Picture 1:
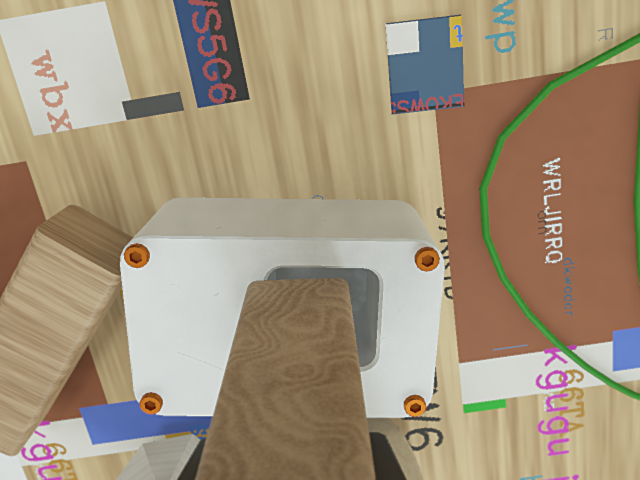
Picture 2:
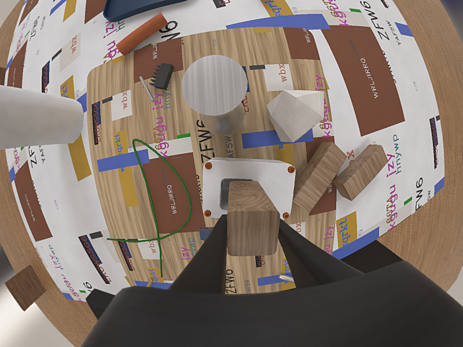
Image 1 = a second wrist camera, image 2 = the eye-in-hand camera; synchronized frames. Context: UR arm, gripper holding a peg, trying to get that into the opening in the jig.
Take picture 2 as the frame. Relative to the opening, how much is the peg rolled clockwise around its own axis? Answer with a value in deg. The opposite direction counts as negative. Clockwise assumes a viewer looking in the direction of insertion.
-3
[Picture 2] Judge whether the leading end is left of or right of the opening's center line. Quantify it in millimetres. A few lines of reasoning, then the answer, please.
Leading end at (244, 195), opening at (237, 195)
Gap along the axis ≈ 1.5 mm
Pushed straight in, it lands at (244, 195)
Its miss has a component of 6.9 px right
Scale that way ≈ 1.02 px/mm
Offset = 6.9 / 1.02 = 6.8 mm
So: right, 6.8 mm
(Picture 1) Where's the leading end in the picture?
(299, 325)
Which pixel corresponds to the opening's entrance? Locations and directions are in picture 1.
(322, 320)
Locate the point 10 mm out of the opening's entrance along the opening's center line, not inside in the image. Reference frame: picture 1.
(323, 337)
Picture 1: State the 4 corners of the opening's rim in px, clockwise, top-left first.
(266, 268), (380, 269), (375, 369), (267, 368)
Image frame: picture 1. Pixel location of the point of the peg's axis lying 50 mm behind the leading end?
(293, 439)
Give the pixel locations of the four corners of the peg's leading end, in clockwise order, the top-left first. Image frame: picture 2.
(229, 181), (259, 181), (258, 209), (229, 209)
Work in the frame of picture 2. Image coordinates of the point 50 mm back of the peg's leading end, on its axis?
(248, 214)
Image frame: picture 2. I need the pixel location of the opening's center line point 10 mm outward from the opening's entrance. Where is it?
(237, 198)
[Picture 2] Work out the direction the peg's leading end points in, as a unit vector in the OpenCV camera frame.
[0.00, -0.16, 0.99]
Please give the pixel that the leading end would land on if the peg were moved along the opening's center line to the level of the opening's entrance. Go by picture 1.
(299, 322)
